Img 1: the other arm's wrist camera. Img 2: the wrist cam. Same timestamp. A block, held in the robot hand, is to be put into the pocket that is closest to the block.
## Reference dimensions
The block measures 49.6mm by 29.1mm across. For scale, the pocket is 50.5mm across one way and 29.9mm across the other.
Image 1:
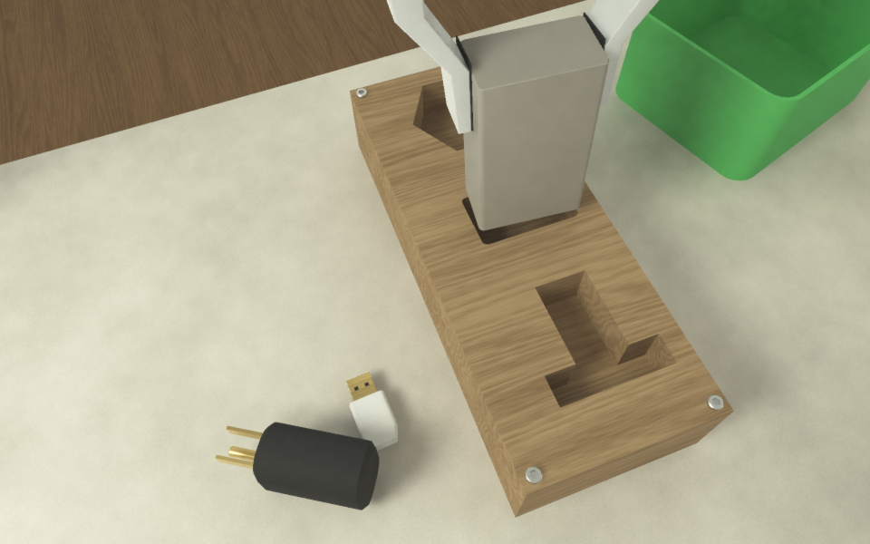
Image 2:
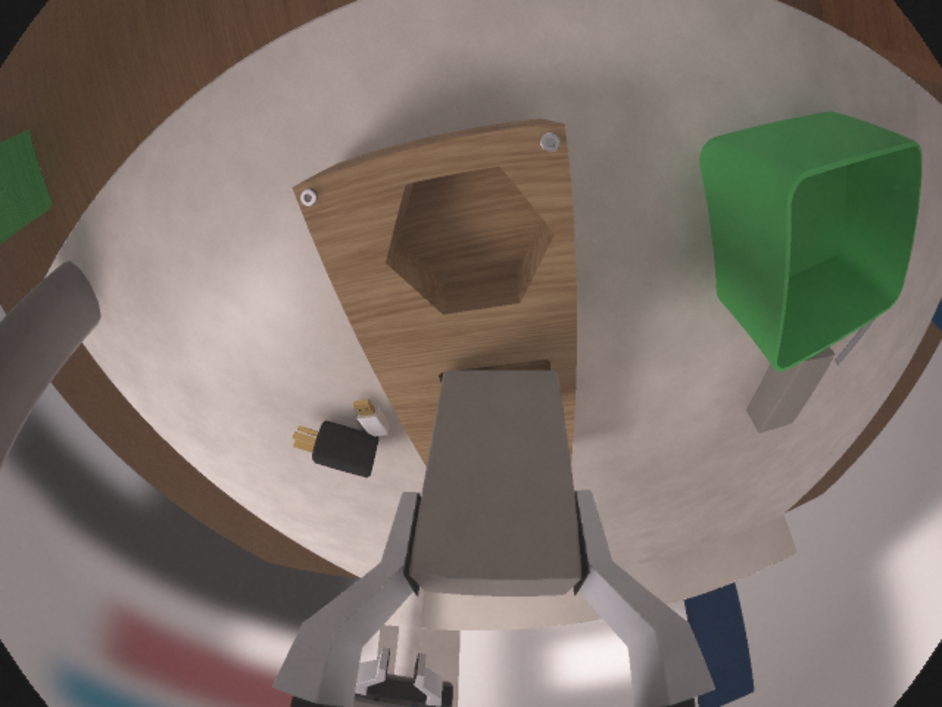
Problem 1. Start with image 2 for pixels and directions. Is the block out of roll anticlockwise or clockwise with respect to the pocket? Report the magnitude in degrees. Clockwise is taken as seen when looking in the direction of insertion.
8° clockwise
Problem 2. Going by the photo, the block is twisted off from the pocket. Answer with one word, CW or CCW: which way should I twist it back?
CCW
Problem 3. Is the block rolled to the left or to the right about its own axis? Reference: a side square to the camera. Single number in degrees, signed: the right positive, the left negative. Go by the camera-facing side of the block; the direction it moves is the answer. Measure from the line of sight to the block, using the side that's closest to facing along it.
0
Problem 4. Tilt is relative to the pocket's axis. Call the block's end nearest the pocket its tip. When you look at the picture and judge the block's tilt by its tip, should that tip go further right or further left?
The tip should go further left.
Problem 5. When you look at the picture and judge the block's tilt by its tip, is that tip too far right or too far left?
The tip is too far right.
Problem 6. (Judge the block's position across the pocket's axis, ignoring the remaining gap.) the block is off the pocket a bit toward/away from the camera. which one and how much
toward, 2.0 mm
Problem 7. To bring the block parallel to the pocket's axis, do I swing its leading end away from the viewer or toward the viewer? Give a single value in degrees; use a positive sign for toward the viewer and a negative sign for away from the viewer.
1
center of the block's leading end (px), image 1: [521, 197]
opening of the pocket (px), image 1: [519, 207]
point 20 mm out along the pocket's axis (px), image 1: [523, 180]
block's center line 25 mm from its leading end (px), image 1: [524, 162]
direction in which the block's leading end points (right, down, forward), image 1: [0.07, 0.53, 0.85]
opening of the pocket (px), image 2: [497, 388]
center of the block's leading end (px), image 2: [500, 393]
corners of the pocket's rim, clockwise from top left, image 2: [437, 373], [549, 358], [551, 402], [452, 414]
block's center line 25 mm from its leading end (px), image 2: [499, 437]
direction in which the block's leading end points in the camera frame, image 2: [0.07, -0.64, 0.76]
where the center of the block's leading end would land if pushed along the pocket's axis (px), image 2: [500, 385]
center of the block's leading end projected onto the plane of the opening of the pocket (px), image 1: [520, 203]
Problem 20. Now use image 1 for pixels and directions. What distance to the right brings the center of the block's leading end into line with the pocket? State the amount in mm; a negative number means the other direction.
-0.2
